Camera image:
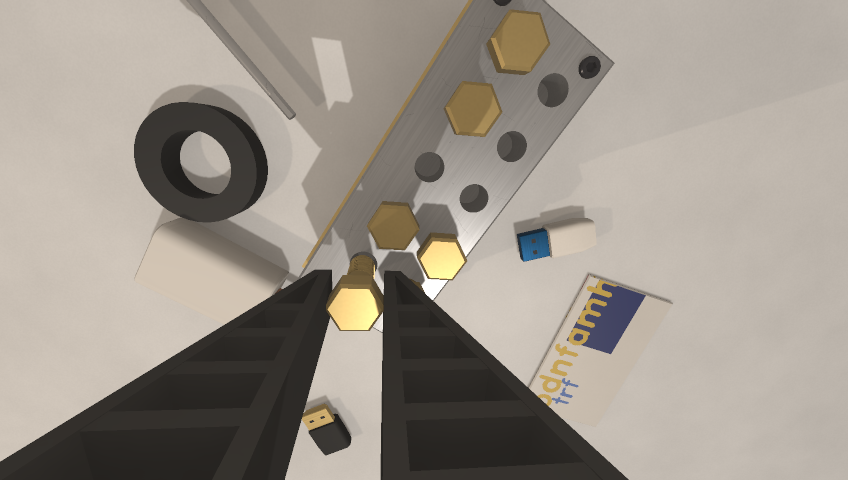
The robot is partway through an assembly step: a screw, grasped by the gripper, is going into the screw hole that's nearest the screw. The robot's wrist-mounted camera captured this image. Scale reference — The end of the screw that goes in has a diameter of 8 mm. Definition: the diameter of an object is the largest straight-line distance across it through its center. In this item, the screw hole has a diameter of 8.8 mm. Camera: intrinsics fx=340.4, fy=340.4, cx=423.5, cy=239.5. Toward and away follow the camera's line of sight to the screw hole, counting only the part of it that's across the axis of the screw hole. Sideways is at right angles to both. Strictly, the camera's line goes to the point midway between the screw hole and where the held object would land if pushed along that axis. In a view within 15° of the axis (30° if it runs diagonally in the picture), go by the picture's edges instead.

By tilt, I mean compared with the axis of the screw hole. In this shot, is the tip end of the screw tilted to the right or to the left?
It's tilted to the left.
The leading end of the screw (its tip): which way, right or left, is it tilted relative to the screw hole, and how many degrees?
Left, 4°
